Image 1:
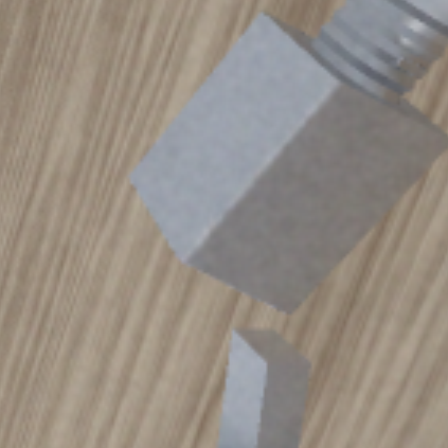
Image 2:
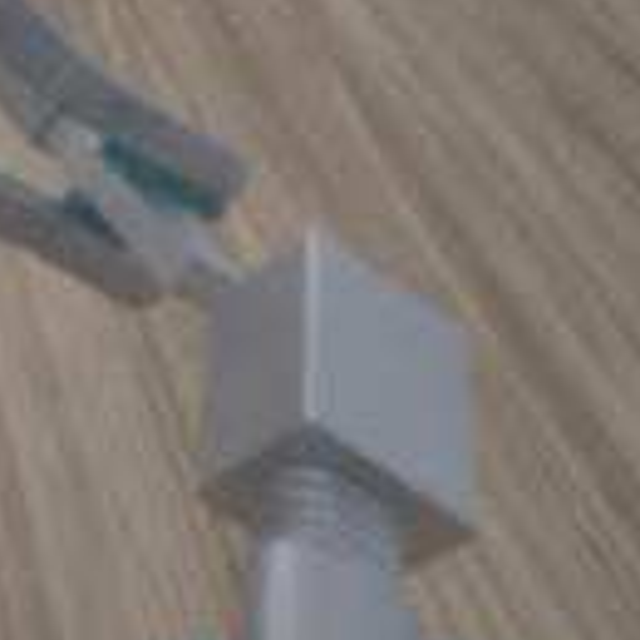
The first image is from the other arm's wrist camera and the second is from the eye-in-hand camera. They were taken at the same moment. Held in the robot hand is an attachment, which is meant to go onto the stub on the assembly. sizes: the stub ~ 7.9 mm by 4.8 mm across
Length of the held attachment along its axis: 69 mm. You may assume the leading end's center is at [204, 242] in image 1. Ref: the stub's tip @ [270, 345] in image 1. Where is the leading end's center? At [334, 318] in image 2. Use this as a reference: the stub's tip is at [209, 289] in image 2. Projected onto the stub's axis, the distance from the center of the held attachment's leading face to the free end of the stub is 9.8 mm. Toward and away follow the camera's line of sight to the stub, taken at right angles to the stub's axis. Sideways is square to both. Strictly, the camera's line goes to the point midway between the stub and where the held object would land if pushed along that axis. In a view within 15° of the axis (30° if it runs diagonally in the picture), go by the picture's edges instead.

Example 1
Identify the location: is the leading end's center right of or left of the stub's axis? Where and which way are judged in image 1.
Left
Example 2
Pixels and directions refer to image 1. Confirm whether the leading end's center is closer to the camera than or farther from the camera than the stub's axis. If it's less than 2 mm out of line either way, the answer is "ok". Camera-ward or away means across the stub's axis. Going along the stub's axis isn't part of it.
Farther
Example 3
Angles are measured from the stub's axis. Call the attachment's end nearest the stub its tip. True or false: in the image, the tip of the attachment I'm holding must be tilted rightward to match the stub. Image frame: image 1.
True
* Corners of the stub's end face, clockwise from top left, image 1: [232, 329], [273, 329], [311, 363], [267, 363]
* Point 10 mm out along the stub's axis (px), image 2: [251, 337]
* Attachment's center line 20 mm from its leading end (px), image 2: [332, 471]
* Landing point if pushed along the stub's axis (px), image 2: [288, 271]
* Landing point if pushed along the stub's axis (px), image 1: [195, 320]
